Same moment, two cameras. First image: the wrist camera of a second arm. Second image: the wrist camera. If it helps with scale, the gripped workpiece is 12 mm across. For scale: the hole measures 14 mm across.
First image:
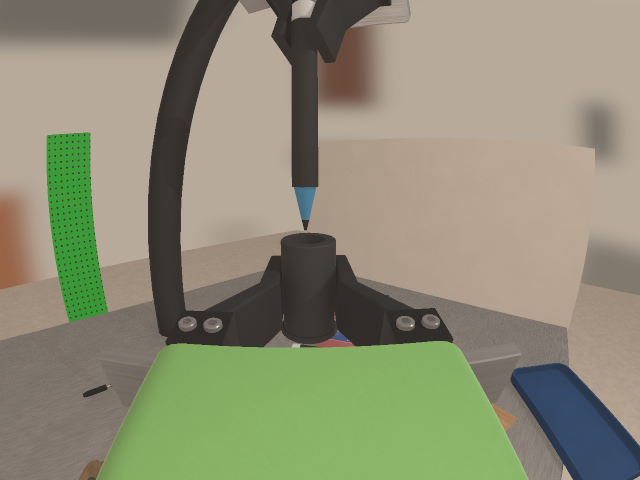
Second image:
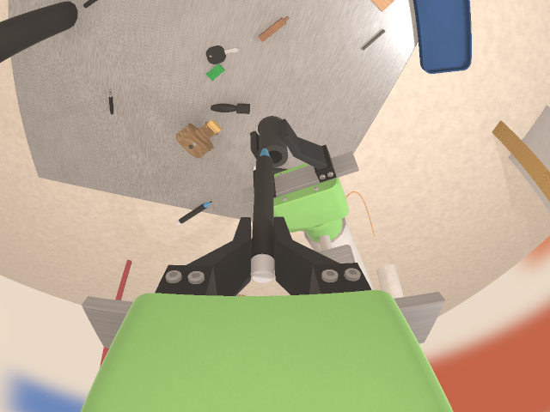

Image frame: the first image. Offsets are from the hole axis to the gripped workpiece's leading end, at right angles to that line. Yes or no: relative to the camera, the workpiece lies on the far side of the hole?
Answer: Yes
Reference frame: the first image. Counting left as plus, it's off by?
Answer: 1.2 mm
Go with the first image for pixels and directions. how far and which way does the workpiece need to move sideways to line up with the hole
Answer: 1.2 mm right
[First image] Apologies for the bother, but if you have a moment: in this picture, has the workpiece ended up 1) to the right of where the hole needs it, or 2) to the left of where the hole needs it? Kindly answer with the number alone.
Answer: 2
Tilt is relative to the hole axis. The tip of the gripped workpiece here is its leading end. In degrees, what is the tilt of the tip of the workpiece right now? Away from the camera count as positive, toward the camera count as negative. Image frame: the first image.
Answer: -3°
